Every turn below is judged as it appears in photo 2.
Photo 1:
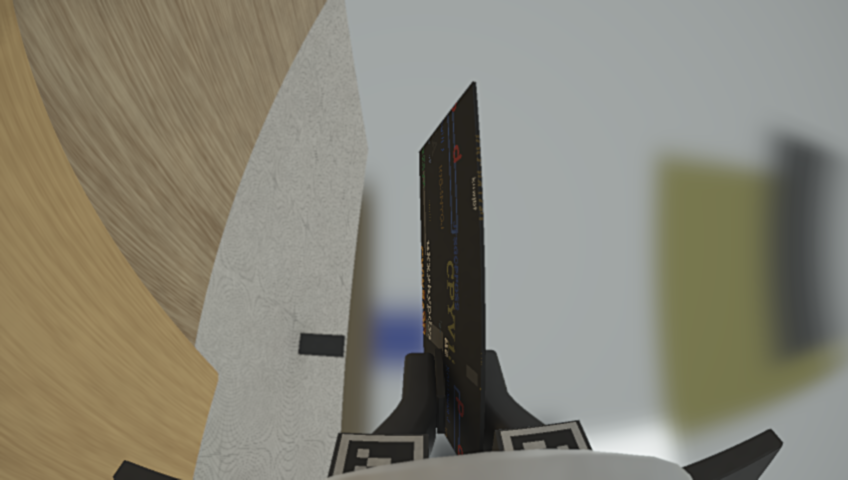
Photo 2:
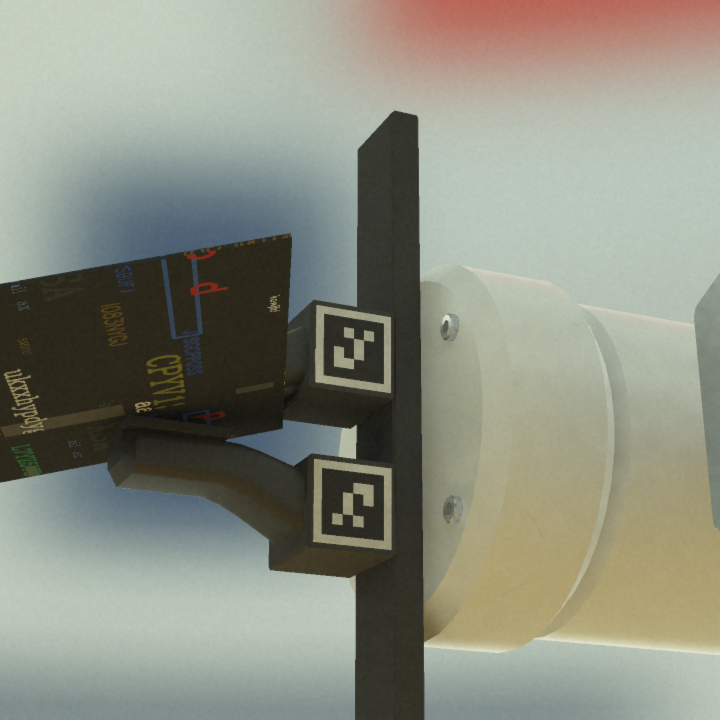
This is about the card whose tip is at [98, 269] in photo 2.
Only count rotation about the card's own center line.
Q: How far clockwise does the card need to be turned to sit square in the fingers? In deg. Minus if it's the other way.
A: +13
